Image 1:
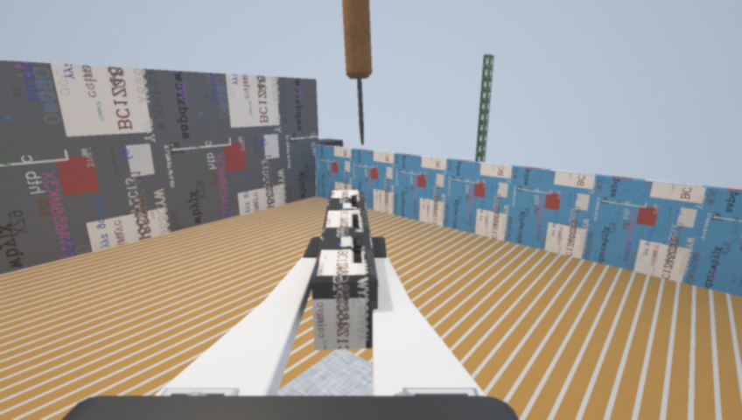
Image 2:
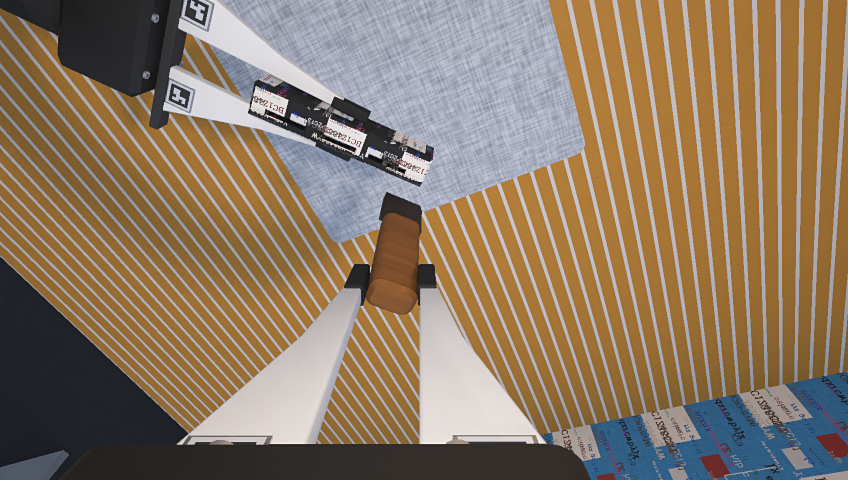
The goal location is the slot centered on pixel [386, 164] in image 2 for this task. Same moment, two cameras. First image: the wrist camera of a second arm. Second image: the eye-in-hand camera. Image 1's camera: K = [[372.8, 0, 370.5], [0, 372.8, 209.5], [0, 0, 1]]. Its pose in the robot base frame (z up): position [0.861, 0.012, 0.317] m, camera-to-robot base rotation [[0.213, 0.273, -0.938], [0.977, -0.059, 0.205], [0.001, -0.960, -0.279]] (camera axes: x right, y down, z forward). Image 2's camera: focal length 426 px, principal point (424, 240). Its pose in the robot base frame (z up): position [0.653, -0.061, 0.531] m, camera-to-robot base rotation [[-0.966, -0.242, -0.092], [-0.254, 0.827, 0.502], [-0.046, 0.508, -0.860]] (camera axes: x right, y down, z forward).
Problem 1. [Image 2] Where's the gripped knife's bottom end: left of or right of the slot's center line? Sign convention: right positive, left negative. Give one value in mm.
16.2
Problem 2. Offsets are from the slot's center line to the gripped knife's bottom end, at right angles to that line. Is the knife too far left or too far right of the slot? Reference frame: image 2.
right
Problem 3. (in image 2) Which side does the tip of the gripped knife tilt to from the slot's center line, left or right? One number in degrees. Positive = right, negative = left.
-2
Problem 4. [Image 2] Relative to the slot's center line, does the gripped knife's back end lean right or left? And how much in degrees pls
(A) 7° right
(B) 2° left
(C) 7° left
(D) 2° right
D
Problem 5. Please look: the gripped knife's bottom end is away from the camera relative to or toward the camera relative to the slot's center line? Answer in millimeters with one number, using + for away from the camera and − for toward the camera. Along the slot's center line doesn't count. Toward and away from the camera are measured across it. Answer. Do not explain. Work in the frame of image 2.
7.1
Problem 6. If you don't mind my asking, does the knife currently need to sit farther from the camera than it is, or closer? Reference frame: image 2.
closer
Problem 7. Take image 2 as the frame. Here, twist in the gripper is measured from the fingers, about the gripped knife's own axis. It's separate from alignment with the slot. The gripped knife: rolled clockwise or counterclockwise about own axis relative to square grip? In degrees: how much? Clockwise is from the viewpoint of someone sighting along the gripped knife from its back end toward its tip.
Clockwise, 24°
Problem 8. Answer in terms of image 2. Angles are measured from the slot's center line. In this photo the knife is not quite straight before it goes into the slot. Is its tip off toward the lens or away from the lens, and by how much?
Away from the lens, 2°
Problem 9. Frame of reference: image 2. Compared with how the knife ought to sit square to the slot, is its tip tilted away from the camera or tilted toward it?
Away from the camera
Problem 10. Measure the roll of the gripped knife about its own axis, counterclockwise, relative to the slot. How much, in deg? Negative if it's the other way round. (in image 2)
0
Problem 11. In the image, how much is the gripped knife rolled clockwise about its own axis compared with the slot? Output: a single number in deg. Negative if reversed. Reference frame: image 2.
0
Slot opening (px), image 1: (354, 200)
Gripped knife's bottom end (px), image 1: (362, 143)
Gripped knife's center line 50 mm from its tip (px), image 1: (357, 50)
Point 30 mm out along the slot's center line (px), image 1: (353, 146)
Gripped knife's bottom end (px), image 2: (403, 199)
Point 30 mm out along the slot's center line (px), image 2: (380, 182)
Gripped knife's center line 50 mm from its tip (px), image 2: (398, 238)
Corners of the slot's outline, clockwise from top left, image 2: (369, 154), (405, 169), (403, 174), (368, 158)
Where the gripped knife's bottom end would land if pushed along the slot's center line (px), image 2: (407, 180)
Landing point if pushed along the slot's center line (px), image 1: (362, 193)
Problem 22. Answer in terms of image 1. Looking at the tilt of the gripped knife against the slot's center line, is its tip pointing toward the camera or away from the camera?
Toward
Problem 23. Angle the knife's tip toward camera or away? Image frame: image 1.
away
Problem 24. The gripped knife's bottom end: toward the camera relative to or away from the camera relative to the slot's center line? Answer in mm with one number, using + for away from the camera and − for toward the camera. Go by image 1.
17.1
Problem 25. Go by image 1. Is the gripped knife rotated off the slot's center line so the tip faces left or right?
Right
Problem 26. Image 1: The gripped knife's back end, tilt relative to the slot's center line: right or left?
Left
